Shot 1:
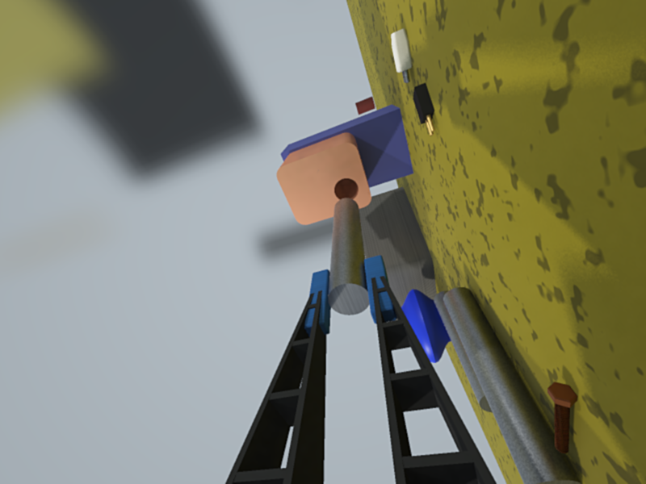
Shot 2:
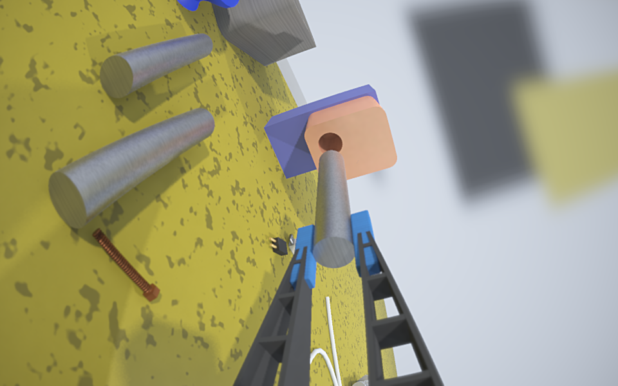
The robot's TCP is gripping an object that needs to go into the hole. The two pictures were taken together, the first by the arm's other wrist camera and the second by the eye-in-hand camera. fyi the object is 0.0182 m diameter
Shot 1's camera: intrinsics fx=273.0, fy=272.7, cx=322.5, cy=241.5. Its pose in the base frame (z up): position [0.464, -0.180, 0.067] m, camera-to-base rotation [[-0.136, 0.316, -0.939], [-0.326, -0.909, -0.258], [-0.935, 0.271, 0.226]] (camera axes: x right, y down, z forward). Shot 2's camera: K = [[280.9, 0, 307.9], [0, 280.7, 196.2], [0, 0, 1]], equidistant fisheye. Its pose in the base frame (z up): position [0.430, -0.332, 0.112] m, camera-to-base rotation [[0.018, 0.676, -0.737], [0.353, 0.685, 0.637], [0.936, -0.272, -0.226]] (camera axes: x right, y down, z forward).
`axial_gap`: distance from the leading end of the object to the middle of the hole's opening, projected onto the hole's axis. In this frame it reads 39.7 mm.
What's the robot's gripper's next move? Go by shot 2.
It's lined up and straight, so push it straight in.
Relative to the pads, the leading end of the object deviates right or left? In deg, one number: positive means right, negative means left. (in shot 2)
0
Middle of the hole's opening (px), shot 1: (346, 190)
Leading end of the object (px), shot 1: (346, 209)
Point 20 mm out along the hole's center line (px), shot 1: (346, 198)
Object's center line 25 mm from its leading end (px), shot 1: (346, 225)
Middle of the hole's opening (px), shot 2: (330, 144)
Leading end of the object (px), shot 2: (331, 162)
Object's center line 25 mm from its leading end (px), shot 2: (332, 177)
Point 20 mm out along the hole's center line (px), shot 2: (330, 152)
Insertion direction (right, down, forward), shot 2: [0.06, -0.51, 0.86]
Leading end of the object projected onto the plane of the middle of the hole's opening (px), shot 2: (330, 143)
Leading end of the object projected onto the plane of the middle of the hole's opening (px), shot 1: (345, 190)
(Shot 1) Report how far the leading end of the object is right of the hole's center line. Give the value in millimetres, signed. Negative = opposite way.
0
